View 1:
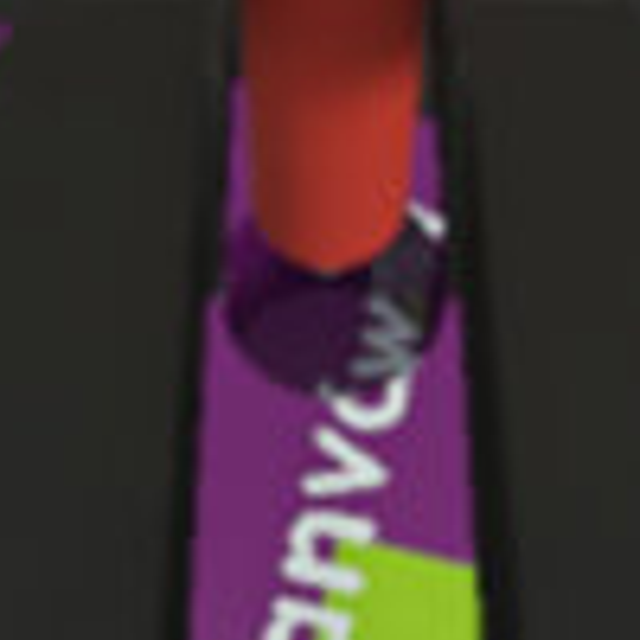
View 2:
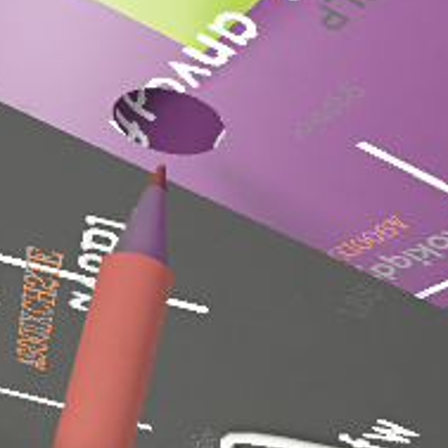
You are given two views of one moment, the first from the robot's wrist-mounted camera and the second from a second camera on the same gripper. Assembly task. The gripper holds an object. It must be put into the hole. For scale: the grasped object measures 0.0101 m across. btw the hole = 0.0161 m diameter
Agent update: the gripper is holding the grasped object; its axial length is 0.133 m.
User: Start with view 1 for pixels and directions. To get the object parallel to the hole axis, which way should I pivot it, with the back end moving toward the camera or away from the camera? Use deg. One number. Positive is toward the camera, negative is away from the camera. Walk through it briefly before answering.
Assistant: If it were straight, the object would be seen about 18° from end-on
It's seen about 18° from end-on
Its back end leans 18 - 18 = 0°
Answer: 0

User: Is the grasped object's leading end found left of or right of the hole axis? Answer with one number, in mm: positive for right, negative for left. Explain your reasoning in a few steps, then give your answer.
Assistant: Leading end at [327, 269], hole at [333, 287]
Gap along the axis ≈ 7.4 mm
Pushed straight in, it lands at [326, 302]
Its miss has a component of 6.3 px left
Scale that way ≈ 14.27 px/mm
Offset = 6.3 / 14.27 = 0.4 mm
Answer: -0.4
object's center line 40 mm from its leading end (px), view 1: [332, 51]
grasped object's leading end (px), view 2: [162, 166]
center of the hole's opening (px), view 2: [168, 122]
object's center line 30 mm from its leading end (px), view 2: [113, 364]
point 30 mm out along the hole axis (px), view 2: [120, 315]
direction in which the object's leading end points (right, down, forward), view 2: [0.24, -0.94, 0.26]
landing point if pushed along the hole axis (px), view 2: [173, 119]
